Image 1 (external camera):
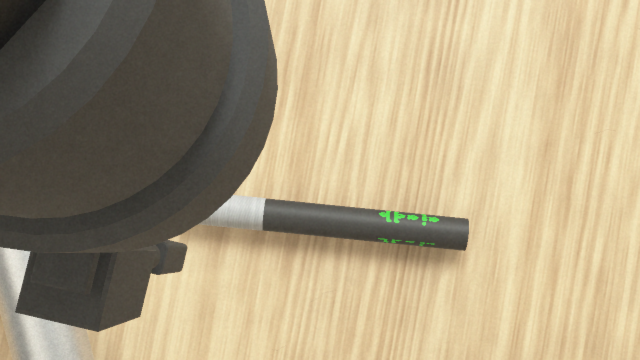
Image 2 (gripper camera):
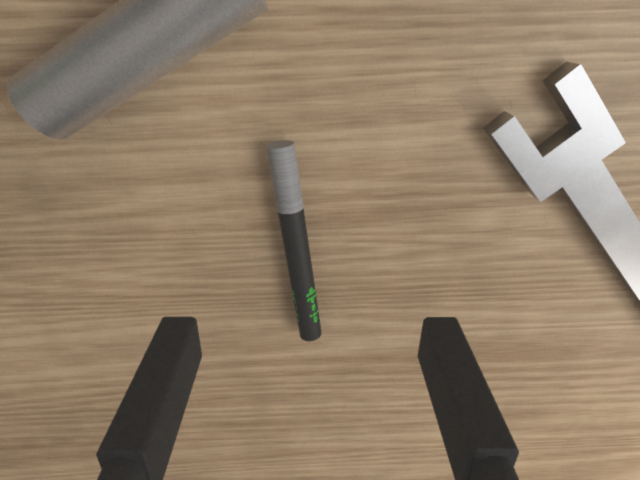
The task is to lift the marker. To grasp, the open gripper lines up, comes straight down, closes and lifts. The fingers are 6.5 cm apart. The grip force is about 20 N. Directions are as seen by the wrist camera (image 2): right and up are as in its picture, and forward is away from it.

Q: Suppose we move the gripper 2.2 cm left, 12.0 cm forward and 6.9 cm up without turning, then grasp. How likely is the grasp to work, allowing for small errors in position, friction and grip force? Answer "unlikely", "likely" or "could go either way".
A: could go either way

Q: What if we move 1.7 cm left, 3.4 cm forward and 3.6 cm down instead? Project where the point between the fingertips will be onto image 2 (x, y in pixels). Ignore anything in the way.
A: (268, 411)

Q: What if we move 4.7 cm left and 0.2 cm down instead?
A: (152, 343)
